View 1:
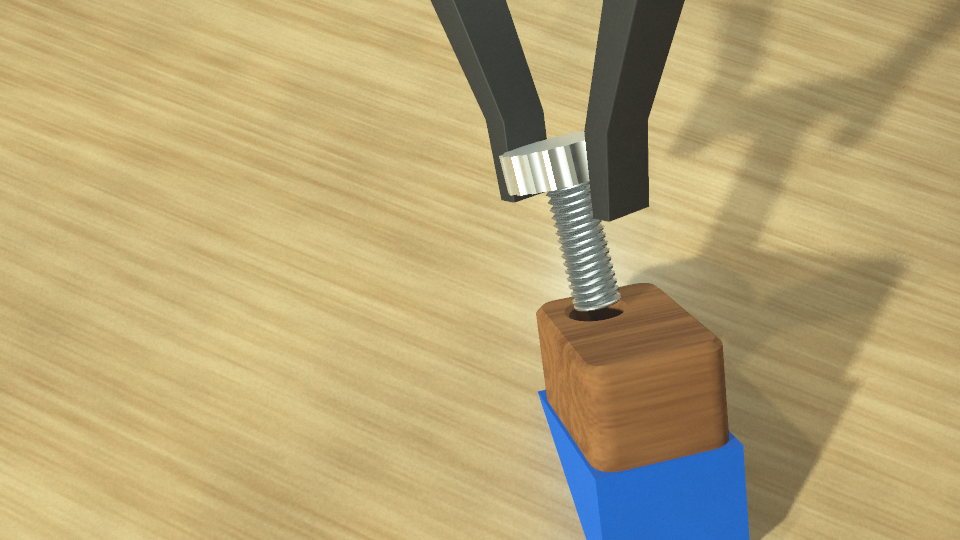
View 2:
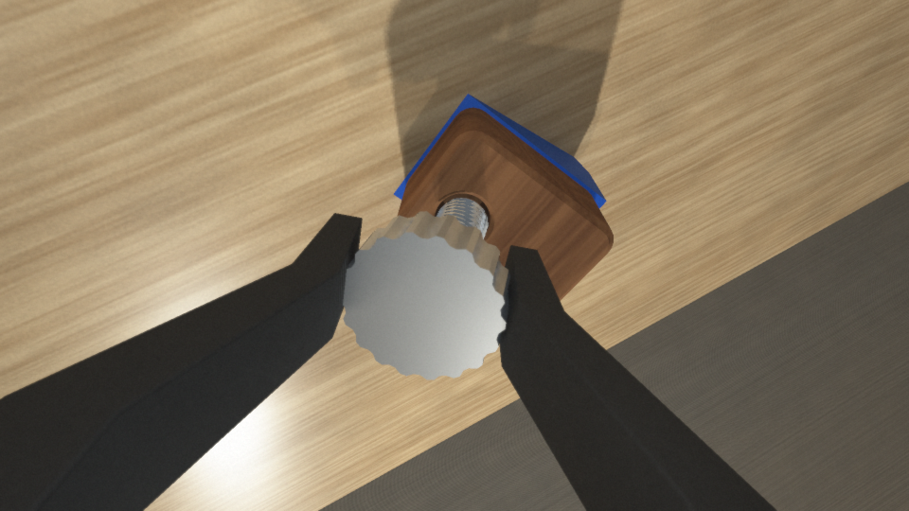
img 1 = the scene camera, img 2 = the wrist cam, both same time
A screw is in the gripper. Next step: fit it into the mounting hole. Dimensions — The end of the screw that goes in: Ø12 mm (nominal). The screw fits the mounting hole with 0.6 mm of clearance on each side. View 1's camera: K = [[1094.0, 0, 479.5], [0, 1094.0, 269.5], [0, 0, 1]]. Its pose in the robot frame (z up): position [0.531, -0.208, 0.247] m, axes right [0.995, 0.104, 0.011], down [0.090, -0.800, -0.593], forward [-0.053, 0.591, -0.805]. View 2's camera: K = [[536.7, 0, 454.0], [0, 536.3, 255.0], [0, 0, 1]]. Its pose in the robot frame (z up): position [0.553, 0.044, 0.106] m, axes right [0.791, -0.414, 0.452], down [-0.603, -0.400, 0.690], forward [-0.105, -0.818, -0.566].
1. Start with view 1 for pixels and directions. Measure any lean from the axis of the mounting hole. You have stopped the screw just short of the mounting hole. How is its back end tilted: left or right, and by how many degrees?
Left, 7°
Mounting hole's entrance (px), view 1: (595, 309)
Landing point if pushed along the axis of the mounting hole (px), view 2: (463, 218)
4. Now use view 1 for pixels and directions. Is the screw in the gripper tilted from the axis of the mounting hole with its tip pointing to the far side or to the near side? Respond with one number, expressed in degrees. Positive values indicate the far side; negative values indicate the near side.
-7
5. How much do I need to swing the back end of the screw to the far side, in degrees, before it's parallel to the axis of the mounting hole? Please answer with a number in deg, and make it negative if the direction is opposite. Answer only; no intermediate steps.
-7
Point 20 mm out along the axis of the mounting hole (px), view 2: (461, 261)
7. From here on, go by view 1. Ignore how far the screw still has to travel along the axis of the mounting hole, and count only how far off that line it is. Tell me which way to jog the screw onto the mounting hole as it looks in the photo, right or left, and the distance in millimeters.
Left, 1 millimeter
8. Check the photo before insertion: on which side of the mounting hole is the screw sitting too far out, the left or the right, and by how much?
The right, 1 mm
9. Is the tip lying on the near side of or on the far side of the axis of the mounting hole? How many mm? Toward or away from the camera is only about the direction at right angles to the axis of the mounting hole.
0 mm
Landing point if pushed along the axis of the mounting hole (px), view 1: (598, 308)
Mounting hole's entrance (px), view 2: (462, 221)
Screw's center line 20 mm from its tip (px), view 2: (445, 257)
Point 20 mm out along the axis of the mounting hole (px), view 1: (587, 230)
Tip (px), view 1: (597, 304)
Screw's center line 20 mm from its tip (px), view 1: (578, 224)
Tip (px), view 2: (463, 220)
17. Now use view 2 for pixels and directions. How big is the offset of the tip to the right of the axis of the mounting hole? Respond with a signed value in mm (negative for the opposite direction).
0
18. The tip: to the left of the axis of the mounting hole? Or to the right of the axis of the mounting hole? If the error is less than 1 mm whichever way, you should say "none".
none
